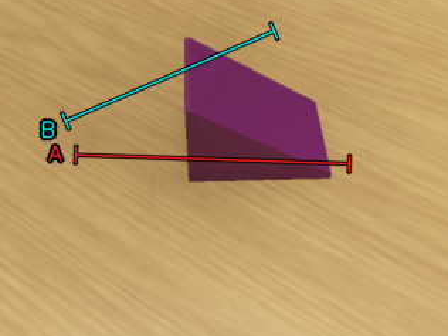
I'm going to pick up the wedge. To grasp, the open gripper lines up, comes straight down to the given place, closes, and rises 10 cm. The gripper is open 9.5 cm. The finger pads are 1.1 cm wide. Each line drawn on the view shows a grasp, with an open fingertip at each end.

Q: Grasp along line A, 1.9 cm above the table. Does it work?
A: No
